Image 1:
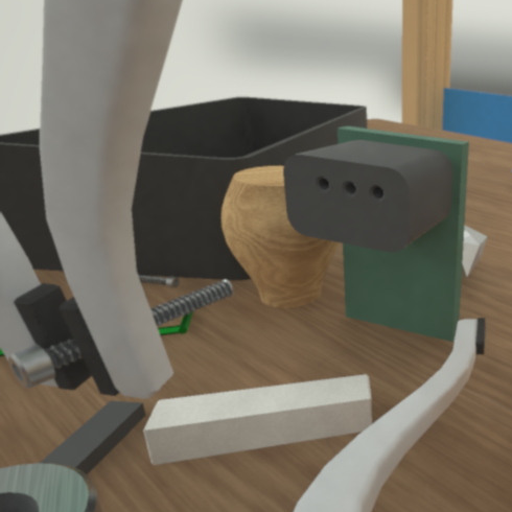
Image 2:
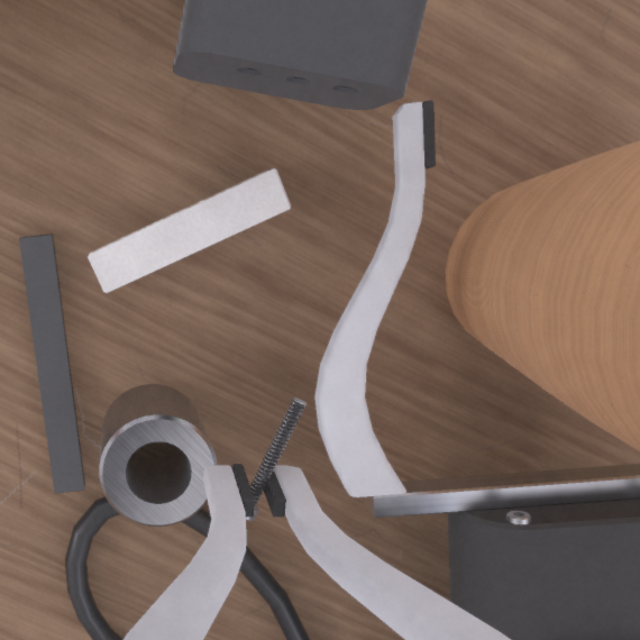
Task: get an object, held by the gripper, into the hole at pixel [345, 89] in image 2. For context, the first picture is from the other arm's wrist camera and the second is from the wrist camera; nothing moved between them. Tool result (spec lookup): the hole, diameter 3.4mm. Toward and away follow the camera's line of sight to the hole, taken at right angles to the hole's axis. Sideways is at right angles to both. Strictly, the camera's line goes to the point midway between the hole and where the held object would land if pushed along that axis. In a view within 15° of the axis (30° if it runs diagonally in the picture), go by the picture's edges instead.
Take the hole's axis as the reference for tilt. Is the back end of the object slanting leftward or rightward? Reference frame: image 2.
It slants leftward.

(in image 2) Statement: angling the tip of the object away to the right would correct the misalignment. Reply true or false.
false

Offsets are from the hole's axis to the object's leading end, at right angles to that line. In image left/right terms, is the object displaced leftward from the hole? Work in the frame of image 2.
No

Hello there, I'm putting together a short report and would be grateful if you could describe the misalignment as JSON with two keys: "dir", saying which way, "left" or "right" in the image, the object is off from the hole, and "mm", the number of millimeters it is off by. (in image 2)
{"dir": "right", "mm": 4.7}

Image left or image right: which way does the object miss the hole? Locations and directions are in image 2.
Image right

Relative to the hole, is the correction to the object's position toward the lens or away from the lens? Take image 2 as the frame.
Toward the lens
